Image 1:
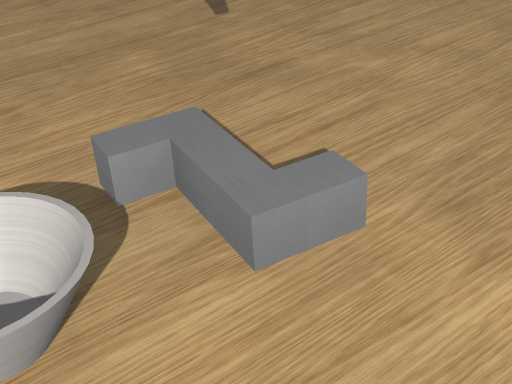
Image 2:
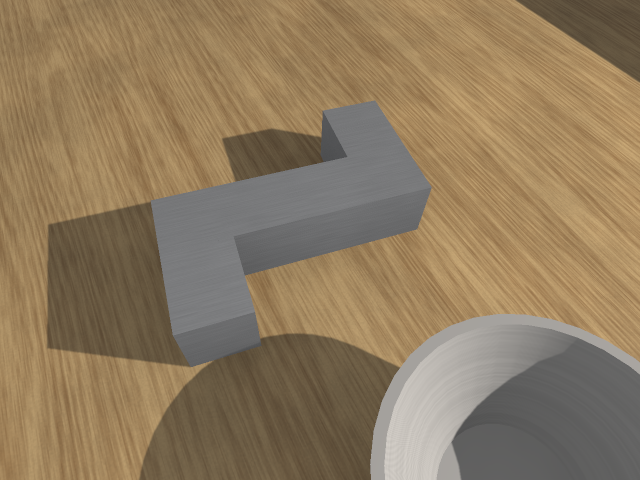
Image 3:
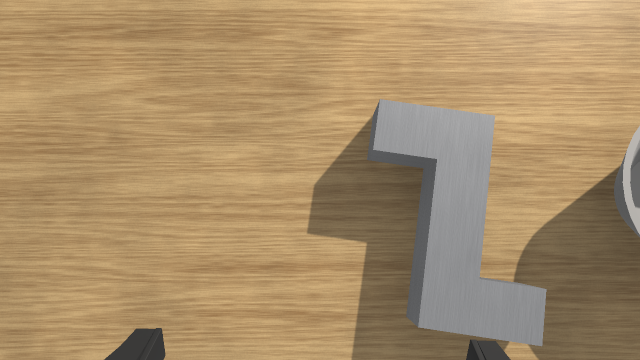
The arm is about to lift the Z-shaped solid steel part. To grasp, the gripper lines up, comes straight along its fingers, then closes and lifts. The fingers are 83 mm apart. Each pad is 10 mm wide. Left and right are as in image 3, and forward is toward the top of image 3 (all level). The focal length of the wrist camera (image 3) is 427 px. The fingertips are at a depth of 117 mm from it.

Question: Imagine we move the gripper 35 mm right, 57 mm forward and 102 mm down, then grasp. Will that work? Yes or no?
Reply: No

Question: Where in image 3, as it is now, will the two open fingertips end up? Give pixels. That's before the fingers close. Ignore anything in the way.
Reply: (304, 182) and (461, 187)

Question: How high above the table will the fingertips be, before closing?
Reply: 11 mm

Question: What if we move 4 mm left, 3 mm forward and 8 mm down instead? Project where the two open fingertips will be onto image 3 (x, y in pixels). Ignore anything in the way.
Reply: (160, 324) and (442, 334)
